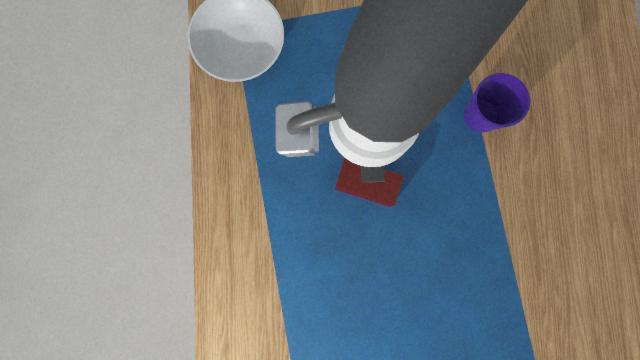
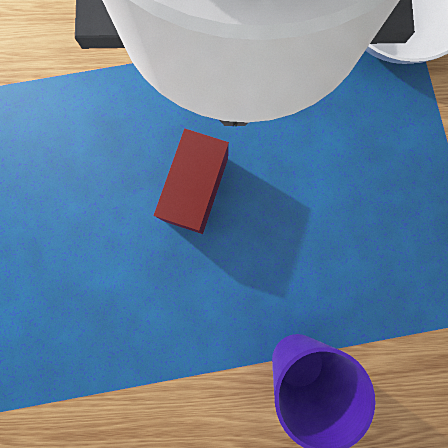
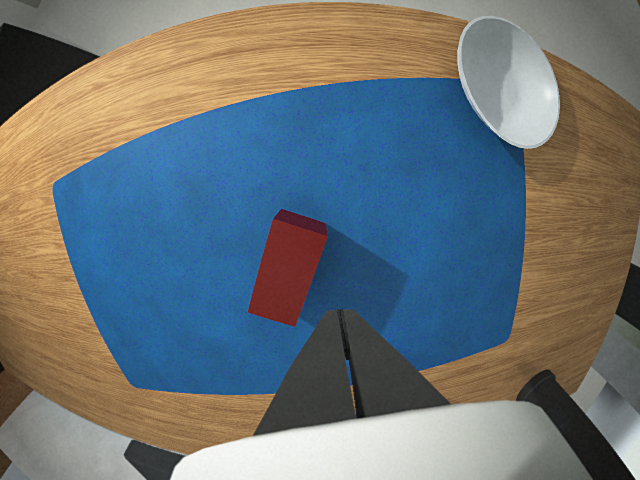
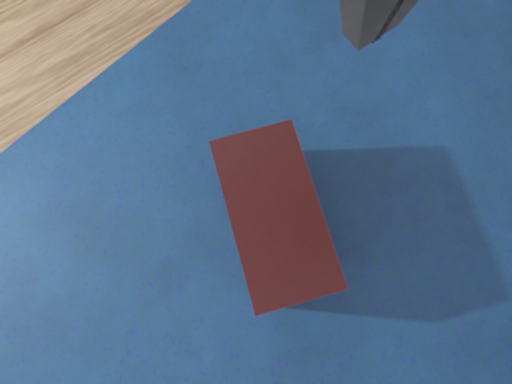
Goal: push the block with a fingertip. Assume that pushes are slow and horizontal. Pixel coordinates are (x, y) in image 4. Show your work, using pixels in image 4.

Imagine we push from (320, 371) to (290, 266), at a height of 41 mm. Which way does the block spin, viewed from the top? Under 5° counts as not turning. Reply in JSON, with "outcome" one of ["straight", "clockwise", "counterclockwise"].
Center of mass: (272, 218)
The line of the push goes through the center of mass.
That leaves almost no lever to turn it.
Answer: {"outcome": "straight"}
